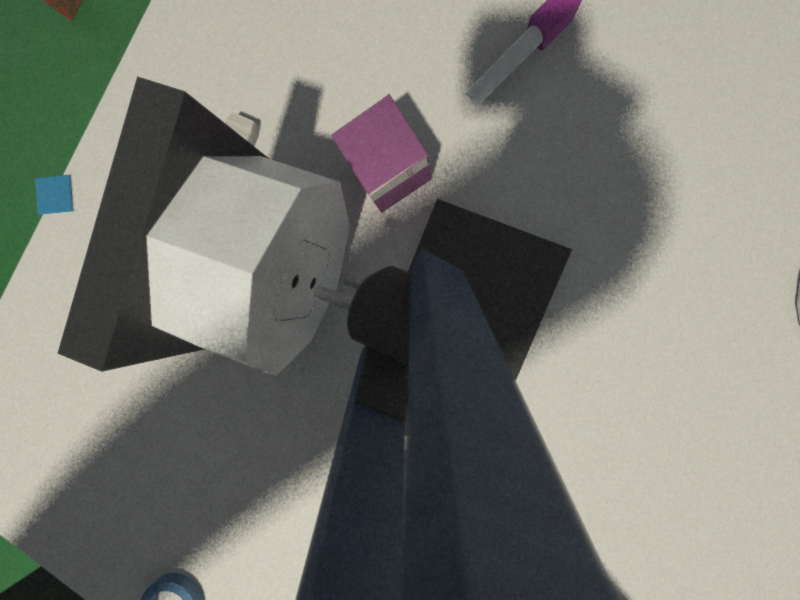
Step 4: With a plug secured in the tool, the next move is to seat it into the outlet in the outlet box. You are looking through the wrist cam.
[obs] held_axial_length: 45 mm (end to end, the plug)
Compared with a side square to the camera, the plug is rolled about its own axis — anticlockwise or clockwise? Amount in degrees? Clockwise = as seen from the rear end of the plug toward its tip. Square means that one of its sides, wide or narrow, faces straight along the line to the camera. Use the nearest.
25° anticlockwise
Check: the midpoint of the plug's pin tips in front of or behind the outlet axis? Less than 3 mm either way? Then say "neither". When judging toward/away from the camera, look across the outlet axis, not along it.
In front
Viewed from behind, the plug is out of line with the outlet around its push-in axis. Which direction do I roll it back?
Clockwise
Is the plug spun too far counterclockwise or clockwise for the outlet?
Counterclockwise
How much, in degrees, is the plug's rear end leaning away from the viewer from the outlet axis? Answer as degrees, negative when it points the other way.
-9
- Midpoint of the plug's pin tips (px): (332,284)
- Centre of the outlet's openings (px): (304,282)
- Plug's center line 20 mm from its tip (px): (380,304)
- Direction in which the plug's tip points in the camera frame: [-0.90, -0.37, 0.25]
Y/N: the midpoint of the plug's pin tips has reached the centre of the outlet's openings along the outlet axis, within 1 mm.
No
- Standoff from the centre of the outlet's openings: 17 mm
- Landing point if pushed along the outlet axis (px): (288,269)
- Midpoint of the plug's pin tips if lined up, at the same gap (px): (342,296)
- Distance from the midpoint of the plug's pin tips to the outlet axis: 19 mm
